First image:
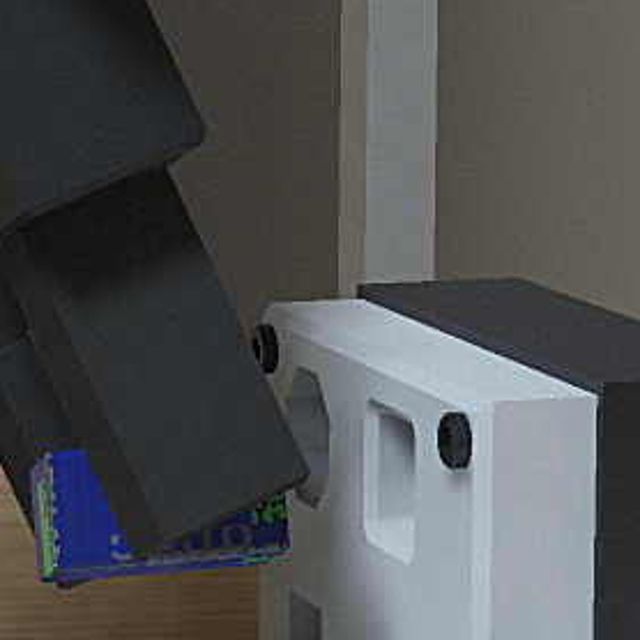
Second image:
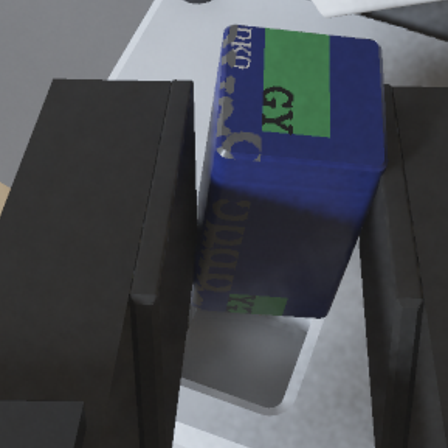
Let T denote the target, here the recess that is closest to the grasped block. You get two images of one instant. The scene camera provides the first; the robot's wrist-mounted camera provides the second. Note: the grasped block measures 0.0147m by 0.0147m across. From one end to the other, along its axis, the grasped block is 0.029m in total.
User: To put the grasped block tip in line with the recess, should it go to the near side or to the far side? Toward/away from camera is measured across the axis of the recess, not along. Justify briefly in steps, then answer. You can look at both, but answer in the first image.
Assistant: The first image: tip at (272, 499), recess at (388, 480)
The second image: tip at (261, 253), recess at (238, 323)
Let g be the gap along the axis, d the offset away from the first image's camera, and s the offset downward in the first image
s ≈ 1.5 mm
In the first image it looks 14.6 mm out along the axis: 0.94 g + 0.34 d = 14.6
In the second image it looks 2.1 mm across the axis (right is positive): 0.99 d + 0.12 s = 2.1
Solving: g = 14.8 mm, d = 1.9 mm
Answer: Near side
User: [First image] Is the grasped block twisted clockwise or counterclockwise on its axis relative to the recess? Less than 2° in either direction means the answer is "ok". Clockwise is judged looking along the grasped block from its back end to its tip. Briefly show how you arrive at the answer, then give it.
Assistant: Across its tip, its midline runs from (266, 441) to (278, 557)
Matched to the recess, that would run from (271, 441) to (273, 557)
So it's rolled about 19° counterclockwise
Answer: Counterclockwise
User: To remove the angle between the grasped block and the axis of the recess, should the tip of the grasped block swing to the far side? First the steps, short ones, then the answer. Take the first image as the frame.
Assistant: Tip at (272, 499)
20 mm back along its center line: (114, 512)
If it were straight, that would be at (117, 509)
The difference has a component of 4.1 px to the far side
At about 2.25 px/mm, that's 4.1 / 2.25 = 1.8 mm
Its back end leans asin(1.8 / 20) = 5° that way, so its tip points to the near side
Answer: Yes
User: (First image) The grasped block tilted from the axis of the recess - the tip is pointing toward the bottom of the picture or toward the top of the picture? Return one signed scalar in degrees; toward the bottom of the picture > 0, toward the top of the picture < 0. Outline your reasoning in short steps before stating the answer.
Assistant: Tip at (272, 499)
20 mm back along its center line: (114, 512)
If it were straight, that would be at (117, 509)
The difference has a component of 2.6 px toward the bottom of the picture
At about 8.16 px/mm, that's 2.6 / 8.16 = 0.3 mm
Its back end leans asin(0.3 / 20) = 1° that way, so its tip points toward the top of the picture
Answer: -1
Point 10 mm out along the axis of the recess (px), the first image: (313, 484)
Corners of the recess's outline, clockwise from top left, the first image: (368, 407), (411, 428), (409, 554), (366, 529)
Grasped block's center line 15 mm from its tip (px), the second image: (281, 178)
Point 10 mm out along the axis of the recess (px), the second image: (240, 284)
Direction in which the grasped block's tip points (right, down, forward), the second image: [-0.17, 0.62, 0.77]
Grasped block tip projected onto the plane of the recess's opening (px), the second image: (257, 314)
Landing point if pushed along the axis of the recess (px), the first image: (384, 492)
